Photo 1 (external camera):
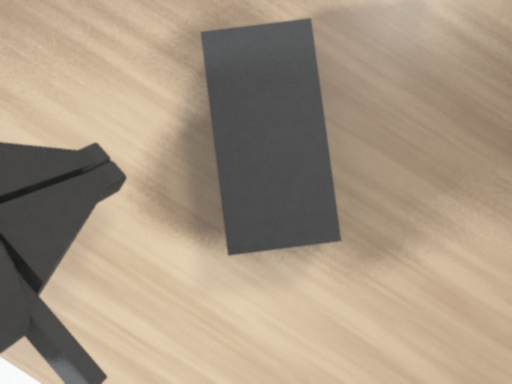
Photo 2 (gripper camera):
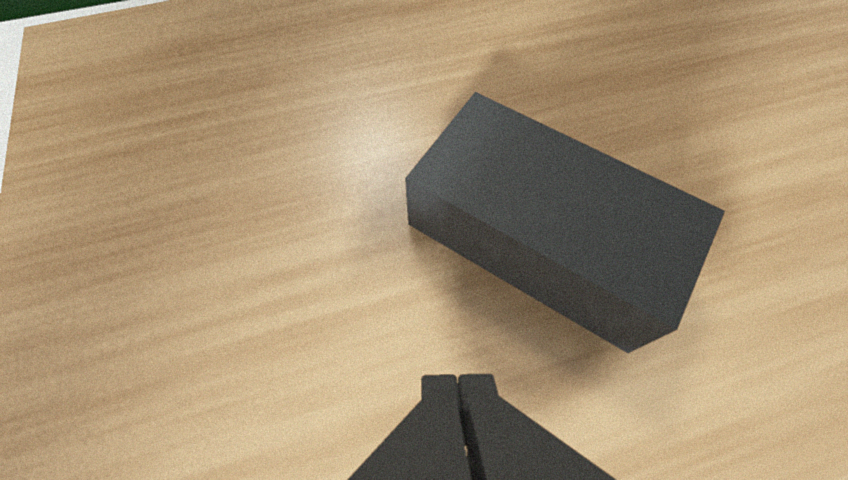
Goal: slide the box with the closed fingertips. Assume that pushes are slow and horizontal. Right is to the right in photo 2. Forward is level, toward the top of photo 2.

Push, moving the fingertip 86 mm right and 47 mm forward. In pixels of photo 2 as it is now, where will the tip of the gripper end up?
[710, 244]

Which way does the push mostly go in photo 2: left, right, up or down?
right

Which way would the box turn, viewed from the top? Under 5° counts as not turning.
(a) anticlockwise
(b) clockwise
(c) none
a
